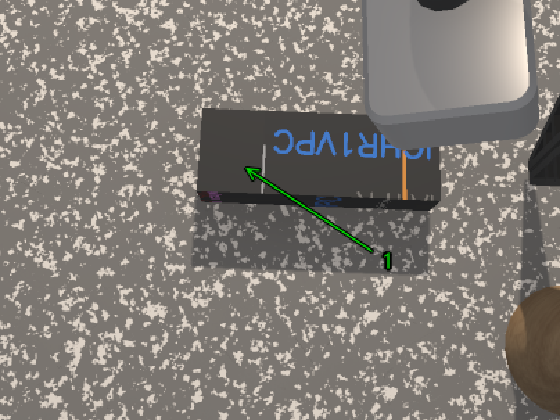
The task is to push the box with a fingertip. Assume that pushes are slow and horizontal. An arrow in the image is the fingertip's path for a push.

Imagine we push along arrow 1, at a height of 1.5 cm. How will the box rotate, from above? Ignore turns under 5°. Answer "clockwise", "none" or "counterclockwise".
clockwise
